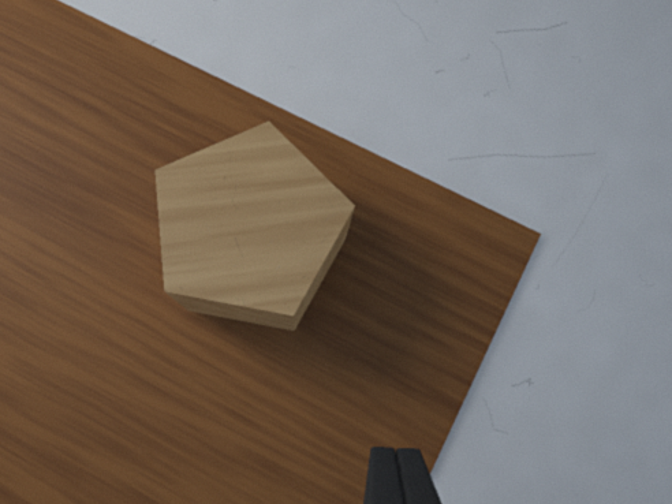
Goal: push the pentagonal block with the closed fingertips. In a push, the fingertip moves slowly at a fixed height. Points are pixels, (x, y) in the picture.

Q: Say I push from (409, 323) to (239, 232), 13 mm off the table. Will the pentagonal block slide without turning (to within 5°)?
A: Yes.
